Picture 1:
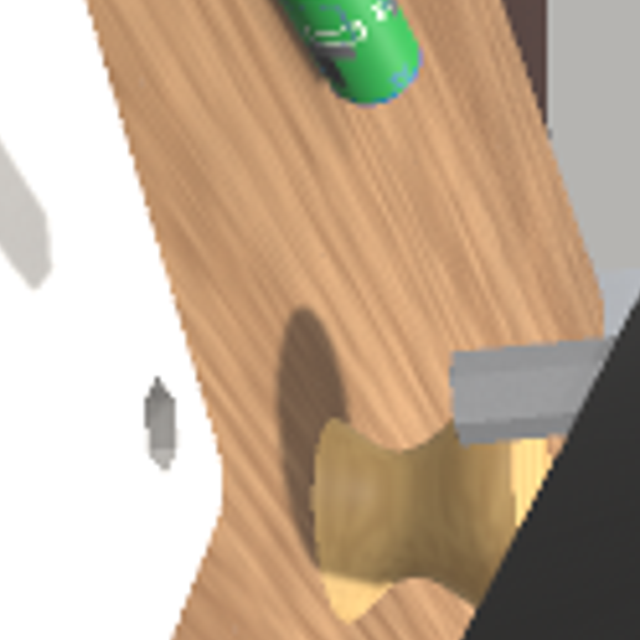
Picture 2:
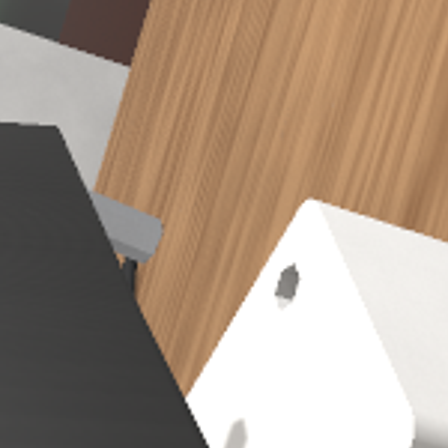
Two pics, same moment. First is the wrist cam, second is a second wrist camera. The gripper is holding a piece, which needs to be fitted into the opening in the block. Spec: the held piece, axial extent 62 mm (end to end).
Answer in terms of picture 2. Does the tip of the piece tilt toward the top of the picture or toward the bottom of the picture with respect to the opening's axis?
down
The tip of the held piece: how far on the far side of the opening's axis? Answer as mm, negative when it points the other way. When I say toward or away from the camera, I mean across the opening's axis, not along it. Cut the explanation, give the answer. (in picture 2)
0.2
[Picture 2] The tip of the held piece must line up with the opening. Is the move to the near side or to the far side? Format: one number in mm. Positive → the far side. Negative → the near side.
-0.2
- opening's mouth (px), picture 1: [161, 425]
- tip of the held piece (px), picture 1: [455, 399]
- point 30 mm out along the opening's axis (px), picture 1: [524, 391]
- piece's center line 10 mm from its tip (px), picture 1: [578, 387]
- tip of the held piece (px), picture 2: [153, 242]
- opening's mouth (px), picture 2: [287, 286]
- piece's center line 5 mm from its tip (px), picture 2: [125, 230]
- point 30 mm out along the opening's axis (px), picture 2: [119, 235]
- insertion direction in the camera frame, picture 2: [0.94, 0.30, 0.17]
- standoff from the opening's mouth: 24.2 mm
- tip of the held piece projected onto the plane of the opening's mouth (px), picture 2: [287, 283]
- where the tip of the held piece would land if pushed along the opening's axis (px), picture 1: [164, 426]
